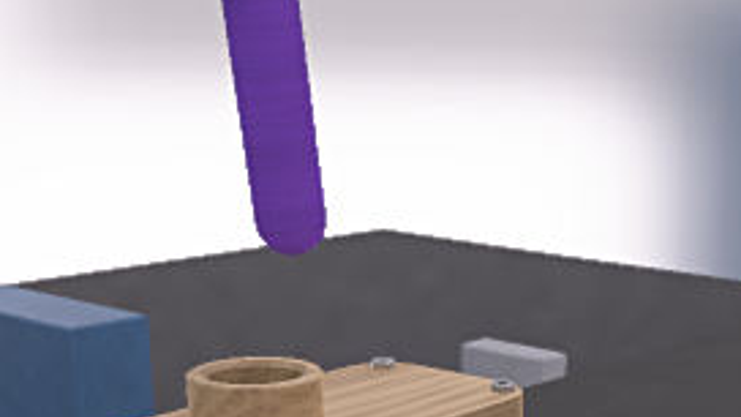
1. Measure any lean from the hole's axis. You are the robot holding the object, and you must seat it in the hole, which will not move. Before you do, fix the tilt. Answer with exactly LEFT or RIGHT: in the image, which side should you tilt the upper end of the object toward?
RIGHT

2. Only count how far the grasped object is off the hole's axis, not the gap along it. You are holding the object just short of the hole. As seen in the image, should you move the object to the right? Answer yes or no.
No

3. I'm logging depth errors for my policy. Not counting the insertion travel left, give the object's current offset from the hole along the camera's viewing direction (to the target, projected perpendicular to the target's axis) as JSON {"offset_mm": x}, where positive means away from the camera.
{"offset_mm": 14}

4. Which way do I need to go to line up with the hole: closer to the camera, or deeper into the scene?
Closer to the camera.

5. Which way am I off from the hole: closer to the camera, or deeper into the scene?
Deeper into the scene.
